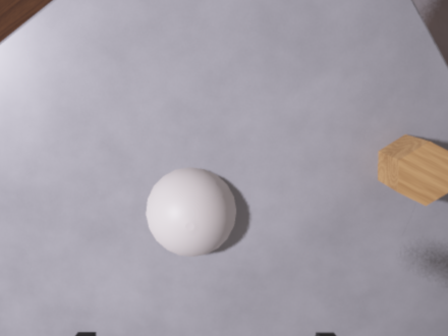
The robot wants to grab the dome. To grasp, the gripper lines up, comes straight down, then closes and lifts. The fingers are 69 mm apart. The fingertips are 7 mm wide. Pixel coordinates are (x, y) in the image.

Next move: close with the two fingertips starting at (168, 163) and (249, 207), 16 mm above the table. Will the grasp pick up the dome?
No
